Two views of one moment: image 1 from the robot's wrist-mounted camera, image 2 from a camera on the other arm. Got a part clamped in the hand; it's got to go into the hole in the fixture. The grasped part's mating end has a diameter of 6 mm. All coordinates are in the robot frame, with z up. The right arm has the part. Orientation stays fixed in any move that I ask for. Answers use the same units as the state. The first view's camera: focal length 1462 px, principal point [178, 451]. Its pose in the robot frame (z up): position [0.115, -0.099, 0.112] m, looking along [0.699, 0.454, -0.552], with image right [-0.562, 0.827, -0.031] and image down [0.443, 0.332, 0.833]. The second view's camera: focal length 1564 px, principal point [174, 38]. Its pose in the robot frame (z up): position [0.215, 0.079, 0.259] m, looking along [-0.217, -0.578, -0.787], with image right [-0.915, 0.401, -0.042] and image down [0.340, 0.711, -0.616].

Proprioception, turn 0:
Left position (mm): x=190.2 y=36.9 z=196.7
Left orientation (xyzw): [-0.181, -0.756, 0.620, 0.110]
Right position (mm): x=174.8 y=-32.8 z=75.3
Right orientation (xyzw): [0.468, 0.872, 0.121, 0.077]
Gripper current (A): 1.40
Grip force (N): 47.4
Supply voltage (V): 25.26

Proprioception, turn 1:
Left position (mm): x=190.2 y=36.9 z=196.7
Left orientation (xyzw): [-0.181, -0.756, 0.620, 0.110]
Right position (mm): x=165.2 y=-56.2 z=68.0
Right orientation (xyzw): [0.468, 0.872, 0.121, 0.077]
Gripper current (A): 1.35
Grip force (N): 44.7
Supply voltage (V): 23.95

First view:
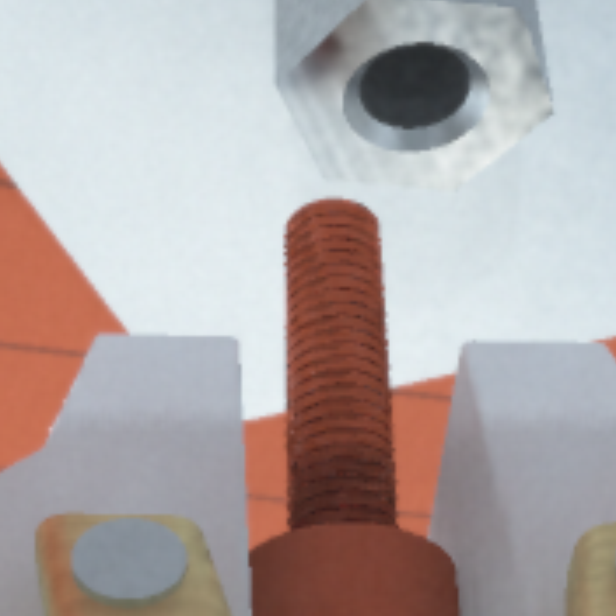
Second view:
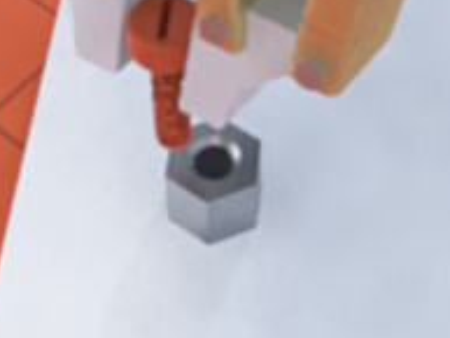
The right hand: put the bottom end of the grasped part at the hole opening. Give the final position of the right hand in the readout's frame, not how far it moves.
x=159.3 y=-54.1 z=60.5
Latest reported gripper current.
1.35 A
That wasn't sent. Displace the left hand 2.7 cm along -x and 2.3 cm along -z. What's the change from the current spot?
x=-27.0 y=0.0 z=-23.0
